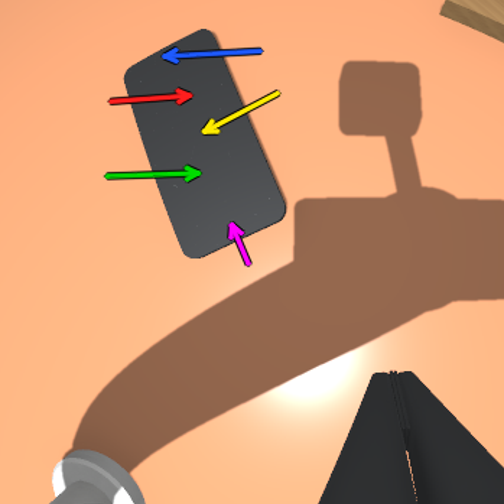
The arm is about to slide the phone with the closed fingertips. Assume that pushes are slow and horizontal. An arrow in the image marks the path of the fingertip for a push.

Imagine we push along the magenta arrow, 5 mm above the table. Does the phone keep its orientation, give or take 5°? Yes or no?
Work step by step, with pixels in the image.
The push goes from (248, 263) to (231, 224).
In the image, it goes mostly up.
The center of mass is at (196, 136).
The push's line passes through the center of mass.
Pushing up, through the center of mass, slides it with almost no turn.
Answer: Yes
